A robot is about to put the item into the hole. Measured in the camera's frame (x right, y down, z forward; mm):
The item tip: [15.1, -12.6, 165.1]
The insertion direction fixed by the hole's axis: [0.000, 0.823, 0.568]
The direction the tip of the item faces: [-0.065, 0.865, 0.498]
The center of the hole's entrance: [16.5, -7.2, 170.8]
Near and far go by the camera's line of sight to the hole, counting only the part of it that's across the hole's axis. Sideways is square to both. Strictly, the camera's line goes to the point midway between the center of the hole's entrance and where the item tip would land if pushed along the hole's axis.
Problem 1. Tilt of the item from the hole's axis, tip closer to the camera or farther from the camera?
closer
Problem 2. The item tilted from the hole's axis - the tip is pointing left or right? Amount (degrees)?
left, 3.2 degrees
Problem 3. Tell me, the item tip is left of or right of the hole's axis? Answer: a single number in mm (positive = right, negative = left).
-1
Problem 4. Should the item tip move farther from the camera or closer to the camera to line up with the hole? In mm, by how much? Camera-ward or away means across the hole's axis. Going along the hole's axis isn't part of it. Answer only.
farther, 2 mm
